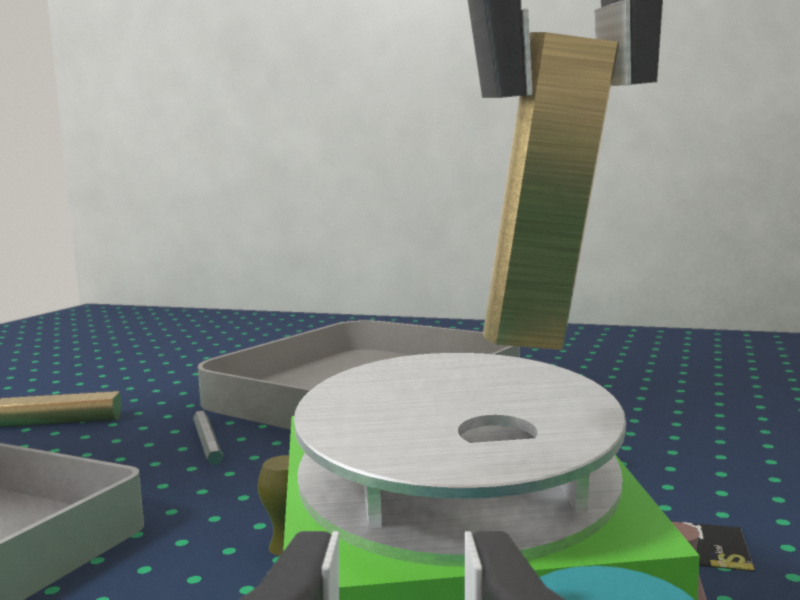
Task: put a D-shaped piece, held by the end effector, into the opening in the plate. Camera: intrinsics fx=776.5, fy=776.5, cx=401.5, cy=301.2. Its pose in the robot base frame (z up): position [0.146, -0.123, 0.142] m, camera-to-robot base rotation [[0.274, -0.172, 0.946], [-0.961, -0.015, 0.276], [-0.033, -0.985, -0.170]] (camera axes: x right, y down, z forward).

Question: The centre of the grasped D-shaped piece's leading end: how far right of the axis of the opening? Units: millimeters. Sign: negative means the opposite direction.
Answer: 5.7
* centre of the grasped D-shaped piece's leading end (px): (522, 339)
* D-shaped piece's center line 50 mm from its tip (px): (559, 123)
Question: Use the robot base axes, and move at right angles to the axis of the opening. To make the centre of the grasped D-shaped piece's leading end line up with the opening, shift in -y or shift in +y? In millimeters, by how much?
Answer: +y, 5.5 mm
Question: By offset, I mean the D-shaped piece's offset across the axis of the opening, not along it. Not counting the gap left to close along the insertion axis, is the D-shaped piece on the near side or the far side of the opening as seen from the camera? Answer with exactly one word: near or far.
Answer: far
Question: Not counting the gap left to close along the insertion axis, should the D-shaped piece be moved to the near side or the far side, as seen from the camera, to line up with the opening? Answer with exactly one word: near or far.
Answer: near
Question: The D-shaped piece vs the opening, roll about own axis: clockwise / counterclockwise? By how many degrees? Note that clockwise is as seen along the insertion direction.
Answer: clockwise, 0.2 deg
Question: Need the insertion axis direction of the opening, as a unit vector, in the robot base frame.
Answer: [0.09, 0.04, -1.00]
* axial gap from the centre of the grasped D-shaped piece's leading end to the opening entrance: 23.1 mm
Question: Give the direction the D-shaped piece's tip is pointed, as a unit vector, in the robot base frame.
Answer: [0.05, 0.17, -0.98]
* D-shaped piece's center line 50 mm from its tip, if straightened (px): (527, 122)
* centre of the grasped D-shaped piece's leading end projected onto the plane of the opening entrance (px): (521, 429)
